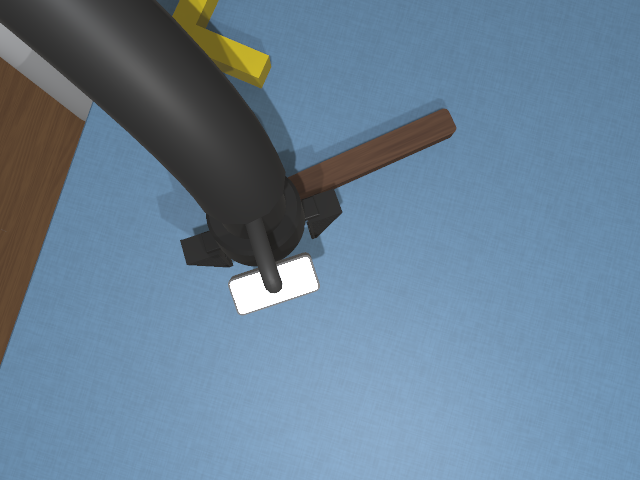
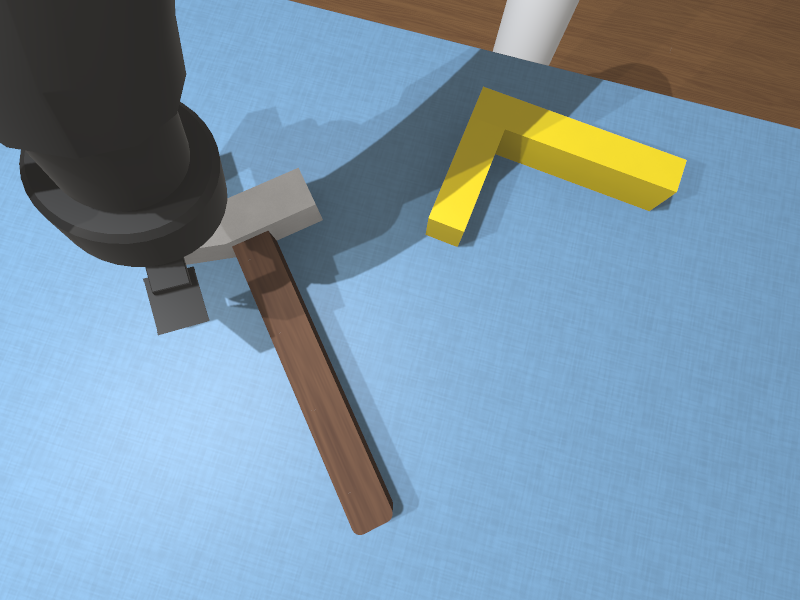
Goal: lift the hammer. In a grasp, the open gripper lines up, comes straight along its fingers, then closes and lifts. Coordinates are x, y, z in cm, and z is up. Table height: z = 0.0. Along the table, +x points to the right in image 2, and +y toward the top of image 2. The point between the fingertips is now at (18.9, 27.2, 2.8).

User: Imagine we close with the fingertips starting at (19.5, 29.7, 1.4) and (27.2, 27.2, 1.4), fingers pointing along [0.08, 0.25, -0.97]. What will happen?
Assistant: It slips out of the fingers as they lift.
